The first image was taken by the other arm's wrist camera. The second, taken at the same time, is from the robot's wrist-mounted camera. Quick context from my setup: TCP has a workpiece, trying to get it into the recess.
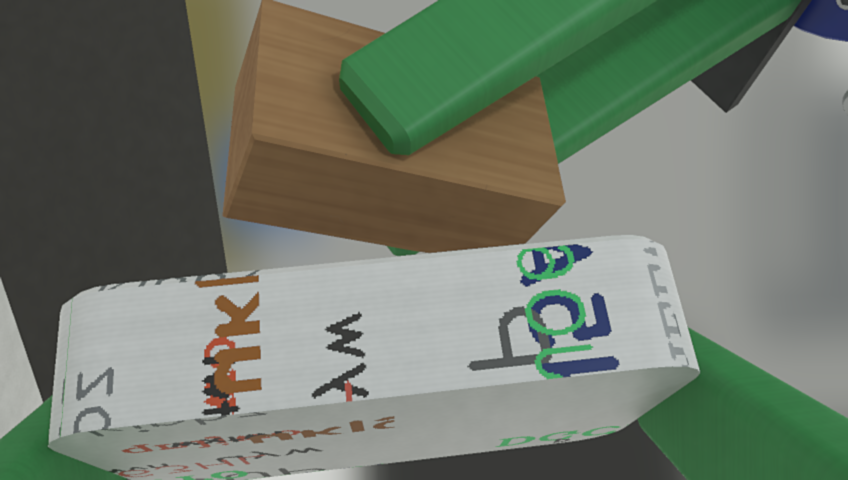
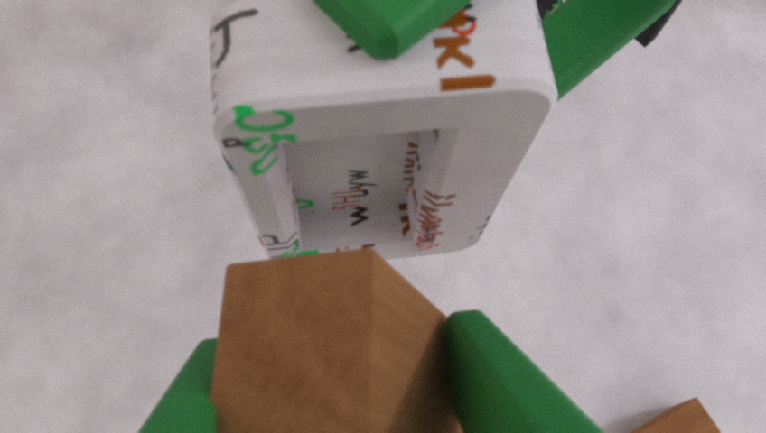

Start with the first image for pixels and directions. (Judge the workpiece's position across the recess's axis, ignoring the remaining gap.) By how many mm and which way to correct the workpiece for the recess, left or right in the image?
7.1 mm left
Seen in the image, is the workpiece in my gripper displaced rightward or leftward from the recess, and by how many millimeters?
Rightward, 7.1 mm
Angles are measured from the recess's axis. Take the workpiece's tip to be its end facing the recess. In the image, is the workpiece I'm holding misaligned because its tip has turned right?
No
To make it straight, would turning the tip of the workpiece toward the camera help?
No
